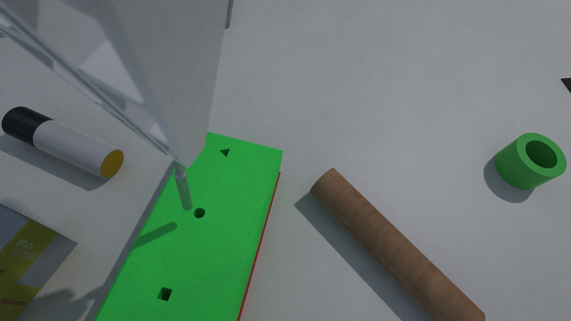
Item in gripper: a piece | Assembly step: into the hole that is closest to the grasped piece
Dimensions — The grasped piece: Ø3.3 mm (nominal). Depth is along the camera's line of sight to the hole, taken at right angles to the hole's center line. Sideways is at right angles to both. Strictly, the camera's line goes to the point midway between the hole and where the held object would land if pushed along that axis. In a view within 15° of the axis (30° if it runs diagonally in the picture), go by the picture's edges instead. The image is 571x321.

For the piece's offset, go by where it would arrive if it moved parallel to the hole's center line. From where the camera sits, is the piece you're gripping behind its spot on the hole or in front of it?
In front
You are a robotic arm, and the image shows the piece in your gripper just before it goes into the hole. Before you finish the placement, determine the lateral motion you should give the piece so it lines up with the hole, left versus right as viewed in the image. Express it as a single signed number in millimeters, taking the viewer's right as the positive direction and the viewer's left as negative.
+3.1 mm
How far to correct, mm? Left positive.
-3.1 mm
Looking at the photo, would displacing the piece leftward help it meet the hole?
No
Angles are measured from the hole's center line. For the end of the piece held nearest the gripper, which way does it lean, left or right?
right
